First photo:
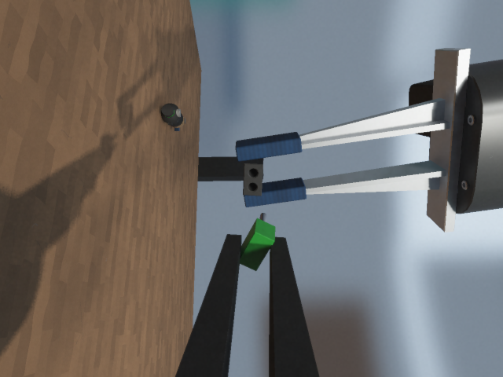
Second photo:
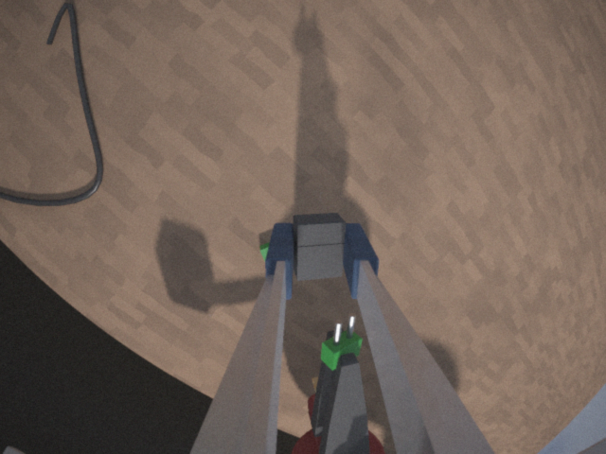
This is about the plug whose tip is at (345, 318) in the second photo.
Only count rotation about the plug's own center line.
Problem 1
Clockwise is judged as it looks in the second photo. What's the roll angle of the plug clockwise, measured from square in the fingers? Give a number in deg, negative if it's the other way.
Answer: -23
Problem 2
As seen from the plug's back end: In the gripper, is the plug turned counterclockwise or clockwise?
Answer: Clockwise
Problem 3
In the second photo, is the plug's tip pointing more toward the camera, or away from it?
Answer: Toward
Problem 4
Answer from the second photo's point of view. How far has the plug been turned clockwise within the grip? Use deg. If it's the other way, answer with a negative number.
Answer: -23
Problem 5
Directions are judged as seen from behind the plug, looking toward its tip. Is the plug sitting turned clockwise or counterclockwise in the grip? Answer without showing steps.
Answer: Clockwise
